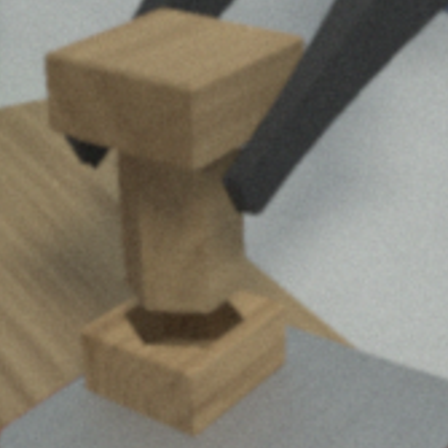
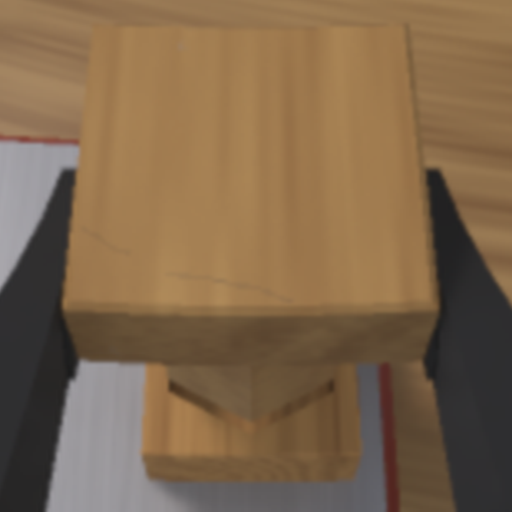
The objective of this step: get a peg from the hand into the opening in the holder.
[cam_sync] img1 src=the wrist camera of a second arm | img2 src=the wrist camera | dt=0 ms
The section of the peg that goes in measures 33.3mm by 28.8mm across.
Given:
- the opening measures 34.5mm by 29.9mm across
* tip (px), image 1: (184, 284)
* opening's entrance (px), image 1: (183, 317)
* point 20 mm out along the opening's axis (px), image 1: (180, 253)
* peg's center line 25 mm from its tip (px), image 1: (181, 201)
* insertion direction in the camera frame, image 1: [0.00, 0.93, 0.36]
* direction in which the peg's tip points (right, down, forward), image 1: [0.00, 0.93, 0.36]
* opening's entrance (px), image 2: (251, 351)
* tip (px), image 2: (251, 338)
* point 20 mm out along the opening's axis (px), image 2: (251, 312)
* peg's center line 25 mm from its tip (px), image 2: (251, 284)
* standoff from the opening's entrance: 10 mm
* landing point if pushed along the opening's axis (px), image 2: (251, 356)
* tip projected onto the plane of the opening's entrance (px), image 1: (186, 315)
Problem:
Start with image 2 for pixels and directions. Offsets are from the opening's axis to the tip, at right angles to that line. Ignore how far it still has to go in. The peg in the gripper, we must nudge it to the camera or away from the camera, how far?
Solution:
Away from the camera, 1 mm.
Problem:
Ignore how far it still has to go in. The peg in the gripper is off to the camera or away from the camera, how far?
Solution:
To the camera, 1 mm.
